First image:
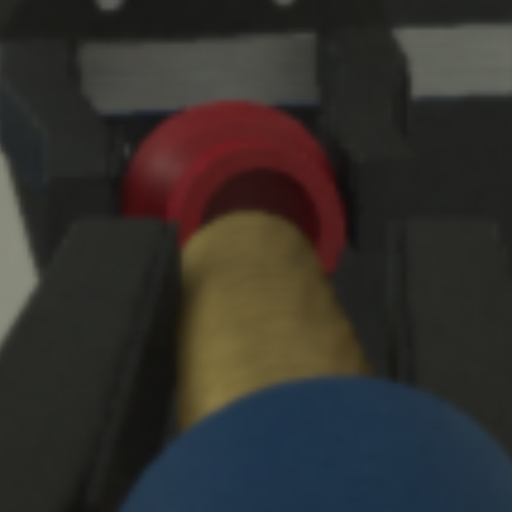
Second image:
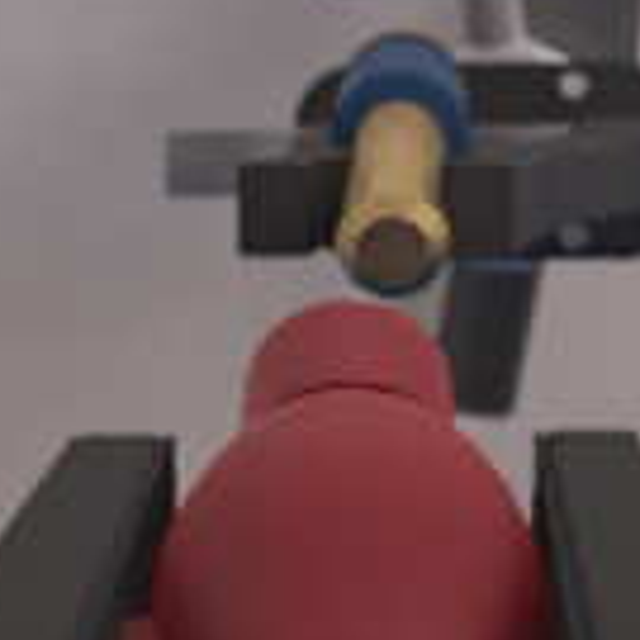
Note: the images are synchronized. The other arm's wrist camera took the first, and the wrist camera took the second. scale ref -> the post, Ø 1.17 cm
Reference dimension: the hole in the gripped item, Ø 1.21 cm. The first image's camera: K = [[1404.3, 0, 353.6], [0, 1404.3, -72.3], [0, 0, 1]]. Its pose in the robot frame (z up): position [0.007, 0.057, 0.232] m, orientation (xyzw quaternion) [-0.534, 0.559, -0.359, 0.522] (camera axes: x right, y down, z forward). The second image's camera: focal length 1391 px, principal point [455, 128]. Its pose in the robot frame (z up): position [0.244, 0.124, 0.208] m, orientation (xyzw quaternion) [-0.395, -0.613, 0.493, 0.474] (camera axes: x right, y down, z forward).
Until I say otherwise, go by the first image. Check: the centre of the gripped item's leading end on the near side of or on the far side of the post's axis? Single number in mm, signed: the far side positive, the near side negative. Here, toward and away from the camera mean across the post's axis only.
4
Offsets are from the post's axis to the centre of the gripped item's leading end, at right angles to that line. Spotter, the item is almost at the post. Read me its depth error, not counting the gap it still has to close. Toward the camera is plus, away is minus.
-4 mm
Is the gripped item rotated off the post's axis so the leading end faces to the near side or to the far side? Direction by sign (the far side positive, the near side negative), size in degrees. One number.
-7
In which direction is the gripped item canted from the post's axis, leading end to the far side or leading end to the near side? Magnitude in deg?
near side, 7°
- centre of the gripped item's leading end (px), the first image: [260, 229]
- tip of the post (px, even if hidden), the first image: [246, 280]
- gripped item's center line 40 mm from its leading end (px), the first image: [220, 203]
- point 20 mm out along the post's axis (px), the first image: [231, 223]
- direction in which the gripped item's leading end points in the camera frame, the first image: [0.19, -0.13, -0.97]
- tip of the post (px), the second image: [392, 251]
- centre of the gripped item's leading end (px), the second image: [347, 388]
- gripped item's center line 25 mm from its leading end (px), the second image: [350, 586]
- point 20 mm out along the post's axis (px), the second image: [388, 320]
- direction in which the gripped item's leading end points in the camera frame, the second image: [-0.08, -0.35, 0.93]
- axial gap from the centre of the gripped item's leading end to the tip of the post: 29 mm
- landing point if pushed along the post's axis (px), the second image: [361, 278]
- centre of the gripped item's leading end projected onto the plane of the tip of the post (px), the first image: [288, 313]
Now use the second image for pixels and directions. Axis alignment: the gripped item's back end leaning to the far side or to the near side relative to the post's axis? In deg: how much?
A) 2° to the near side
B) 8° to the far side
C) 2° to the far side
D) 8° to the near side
B
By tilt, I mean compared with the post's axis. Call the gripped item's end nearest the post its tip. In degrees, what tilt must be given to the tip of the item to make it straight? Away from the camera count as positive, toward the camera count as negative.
+8°
